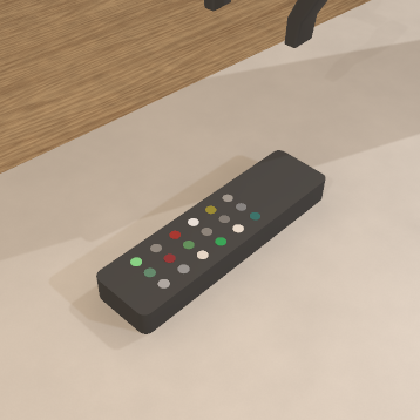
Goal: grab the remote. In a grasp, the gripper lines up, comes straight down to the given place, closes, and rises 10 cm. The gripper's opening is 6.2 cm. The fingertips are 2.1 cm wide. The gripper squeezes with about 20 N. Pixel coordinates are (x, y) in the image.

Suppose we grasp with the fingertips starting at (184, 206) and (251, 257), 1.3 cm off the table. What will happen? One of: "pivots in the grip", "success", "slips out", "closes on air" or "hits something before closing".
success
